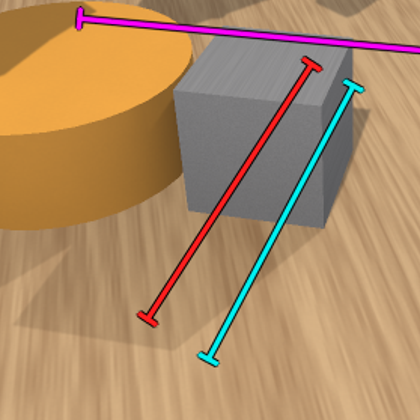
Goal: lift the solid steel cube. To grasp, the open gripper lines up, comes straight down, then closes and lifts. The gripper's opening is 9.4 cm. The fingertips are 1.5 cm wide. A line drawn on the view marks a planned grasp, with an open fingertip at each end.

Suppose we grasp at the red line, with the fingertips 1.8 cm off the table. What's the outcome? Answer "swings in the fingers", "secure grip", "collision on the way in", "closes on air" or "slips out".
secure grip
